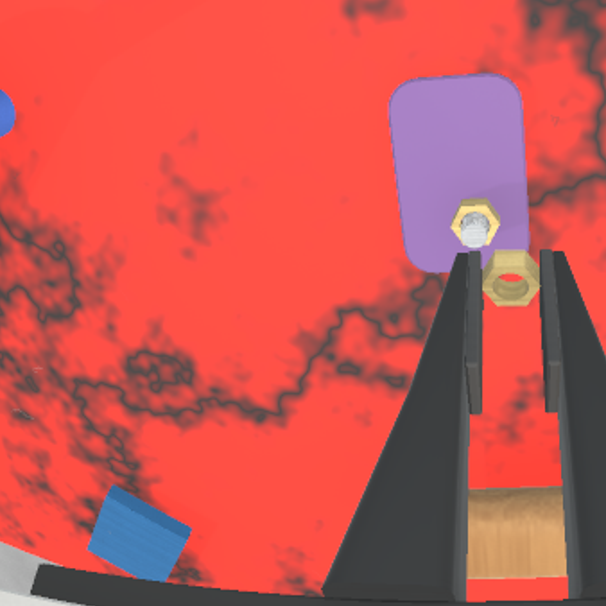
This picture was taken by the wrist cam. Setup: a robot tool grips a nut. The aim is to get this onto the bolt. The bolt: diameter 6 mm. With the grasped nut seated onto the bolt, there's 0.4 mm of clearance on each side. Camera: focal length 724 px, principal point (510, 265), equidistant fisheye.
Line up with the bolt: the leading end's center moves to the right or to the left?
left

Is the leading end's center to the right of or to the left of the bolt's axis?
right

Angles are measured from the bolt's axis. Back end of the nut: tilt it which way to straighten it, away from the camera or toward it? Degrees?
Toward the camera, 15°

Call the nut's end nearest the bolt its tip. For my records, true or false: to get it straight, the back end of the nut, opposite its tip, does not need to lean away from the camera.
True

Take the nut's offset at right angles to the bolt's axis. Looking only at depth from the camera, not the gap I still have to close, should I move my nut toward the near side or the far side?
Toward the far side.

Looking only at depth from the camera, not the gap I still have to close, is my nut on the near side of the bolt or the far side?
It's on the near side.

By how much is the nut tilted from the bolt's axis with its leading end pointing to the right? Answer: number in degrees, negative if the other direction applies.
+2

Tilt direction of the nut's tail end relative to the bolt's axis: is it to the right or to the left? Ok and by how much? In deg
left, 2 deg
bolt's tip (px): (474, 236)
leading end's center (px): (511, 268)
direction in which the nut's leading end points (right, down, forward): [0.04, -0.66, 0.75]
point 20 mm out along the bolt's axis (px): (470, 277)
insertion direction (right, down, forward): [-0.01, -0.43, 0.90]
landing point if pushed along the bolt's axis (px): (510, 226)
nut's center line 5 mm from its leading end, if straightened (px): (511, 280)
